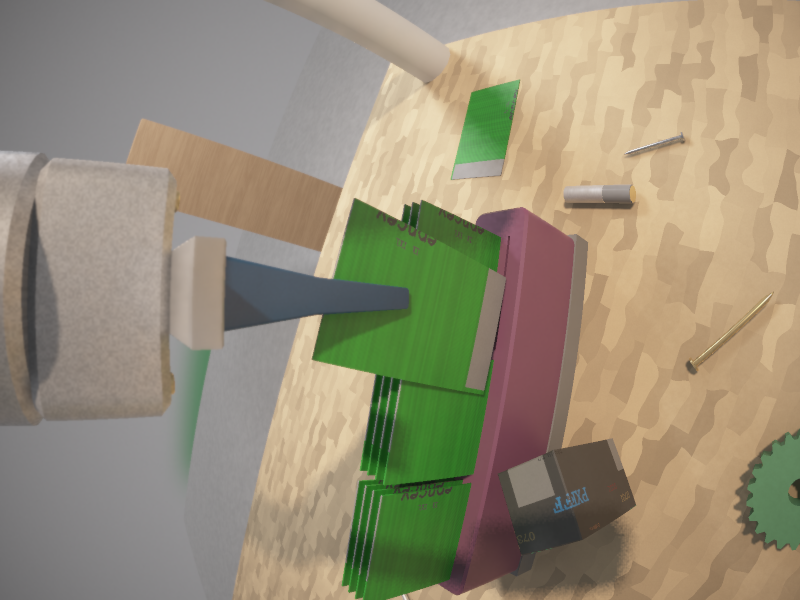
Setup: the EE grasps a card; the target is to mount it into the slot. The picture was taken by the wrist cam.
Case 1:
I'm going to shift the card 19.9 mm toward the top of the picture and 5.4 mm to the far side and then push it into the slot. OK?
Not yet. Swing the card's back end 5° toward the bottom of the picture, pivoting on its tip. Then make that move, and slide it straight in.

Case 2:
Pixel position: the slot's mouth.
(502,292)

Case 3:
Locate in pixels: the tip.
(495,335)

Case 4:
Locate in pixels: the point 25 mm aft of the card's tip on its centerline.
(459,322)

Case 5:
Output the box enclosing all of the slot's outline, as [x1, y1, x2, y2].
[493, 238, 510, 348]

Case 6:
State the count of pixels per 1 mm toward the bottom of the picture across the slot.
2.2

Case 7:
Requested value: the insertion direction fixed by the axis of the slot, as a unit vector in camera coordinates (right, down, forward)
[0.77, 0.20, 0.61]

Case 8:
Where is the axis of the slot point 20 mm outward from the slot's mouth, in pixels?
(474,282)

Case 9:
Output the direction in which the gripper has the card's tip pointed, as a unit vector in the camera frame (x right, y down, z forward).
[0.74, 0.27, 0.62]

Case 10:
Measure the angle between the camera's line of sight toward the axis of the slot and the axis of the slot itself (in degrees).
39

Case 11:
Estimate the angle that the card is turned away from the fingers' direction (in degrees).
15

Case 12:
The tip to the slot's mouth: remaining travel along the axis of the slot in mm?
3.4 mm

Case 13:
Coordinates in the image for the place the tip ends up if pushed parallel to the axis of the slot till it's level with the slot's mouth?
(499,336)

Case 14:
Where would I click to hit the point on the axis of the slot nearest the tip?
(498,290)
